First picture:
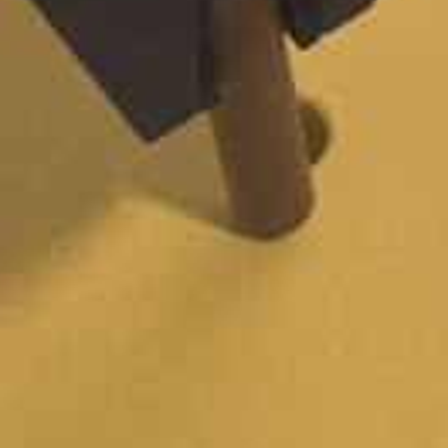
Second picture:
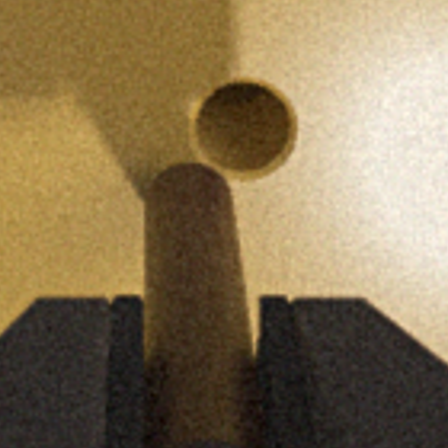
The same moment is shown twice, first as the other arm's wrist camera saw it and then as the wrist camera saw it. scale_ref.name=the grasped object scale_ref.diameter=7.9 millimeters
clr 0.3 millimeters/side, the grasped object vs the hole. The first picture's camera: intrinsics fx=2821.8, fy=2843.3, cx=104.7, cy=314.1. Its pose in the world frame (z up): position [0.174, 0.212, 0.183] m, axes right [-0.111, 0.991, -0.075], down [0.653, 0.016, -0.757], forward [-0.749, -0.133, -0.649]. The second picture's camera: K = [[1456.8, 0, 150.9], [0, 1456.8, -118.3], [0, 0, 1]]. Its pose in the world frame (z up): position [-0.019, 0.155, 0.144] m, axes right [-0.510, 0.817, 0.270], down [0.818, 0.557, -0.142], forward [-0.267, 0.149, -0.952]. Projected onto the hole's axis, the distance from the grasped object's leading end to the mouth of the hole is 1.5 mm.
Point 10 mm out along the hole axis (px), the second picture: (250, 173)
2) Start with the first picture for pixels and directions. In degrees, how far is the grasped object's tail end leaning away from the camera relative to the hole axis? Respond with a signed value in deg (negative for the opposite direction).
0
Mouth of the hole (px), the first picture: (282, 134)
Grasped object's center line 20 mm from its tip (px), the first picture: (250, 96)
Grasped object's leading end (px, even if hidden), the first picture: (273, 201)
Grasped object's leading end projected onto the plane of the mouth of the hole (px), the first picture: (275, 208)
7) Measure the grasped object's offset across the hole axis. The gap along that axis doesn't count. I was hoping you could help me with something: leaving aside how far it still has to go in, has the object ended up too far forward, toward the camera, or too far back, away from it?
forward
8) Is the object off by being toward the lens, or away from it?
Toward the lens, 7.5 mm.
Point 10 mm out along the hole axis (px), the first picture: (271, 82)
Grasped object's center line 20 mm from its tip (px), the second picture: (196, 310)
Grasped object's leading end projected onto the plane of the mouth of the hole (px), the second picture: (188, 195)
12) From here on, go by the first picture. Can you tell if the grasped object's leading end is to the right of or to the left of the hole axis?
Left
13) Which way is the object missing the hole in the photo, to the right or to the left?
It's missing it to the left.
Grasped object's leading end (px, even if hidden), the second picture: (189, 201)
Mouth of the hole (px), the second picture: (243, 129)
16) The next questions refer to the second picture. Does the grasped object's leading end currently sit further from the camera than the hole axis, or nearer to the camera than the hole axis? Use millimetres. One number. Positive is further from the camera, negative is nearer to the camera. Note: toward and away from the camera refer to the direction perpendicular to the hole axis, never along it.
+5.6
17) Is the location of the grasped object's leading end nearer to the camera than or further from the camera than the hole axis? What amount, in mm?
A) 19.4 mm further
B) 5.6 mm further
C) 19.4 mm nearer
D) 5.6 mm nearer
B
